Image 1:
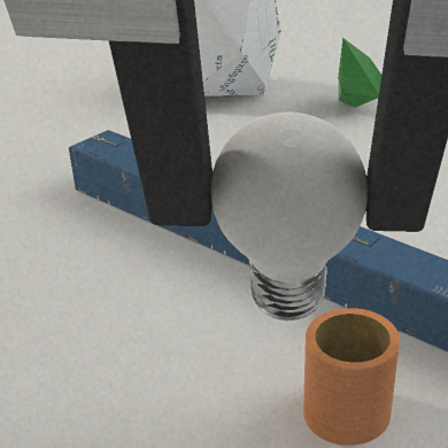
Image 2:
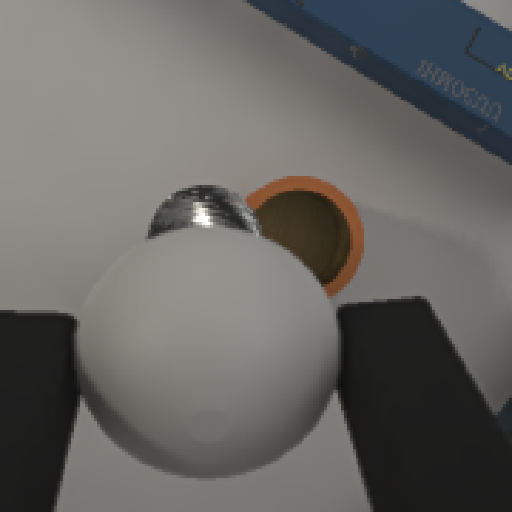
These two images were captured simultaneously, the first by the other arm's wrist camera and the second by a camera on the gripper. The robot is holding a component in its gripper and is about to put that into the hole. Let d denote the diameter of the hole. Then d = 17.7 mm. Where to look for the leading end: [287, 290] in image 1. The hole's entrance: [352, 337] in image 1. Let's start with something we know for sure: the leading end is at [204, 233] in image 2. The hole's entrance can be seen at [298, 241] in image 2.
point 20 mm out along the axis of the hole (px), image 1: [357, 267]
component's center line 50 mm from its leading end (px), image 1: [291, 139]
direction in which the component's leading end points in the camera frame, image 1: [-0.10, 0.54, 0.84]
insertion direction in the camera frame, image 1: [-0.07, 0.81, 0.58]
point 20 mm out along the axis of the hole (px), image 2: [312, 245]
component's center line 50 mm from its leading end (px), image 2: [209, 425]
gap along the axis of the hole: 1.16 cm
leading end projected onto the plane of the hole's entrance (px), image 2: [204, 231]
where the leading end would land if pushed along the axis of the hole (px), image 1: [287, 330]
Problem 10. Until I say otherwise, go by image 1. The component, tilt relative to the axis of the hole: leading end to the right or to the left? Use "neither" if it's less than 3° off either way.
neither
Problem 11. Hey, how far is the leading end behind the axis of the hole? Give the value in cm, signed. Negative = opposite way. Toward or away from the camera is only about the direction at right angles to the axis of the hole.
0.17
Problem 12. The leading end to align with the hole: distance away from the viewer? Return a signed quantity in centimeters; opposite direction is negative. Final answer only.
-0.17
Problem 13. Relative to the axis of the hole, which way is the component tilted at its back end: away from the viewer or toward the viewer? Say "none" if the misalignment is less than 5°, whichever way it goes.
toward
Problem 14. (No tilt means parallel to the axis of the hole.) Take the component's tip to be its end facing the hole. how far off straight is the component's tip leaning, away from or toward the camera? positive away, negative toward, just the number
+22°
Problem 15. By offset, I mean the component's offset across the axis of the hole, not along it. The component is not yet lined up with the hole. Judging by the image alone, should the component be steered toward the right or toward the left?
Toward the right
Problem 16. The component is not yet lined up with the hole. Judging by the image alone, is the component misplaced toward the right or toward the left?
Toward the left
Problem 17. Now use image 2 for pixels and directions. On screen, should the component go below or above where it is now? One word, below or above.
below
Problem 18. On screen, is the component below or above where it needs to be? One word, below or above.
above
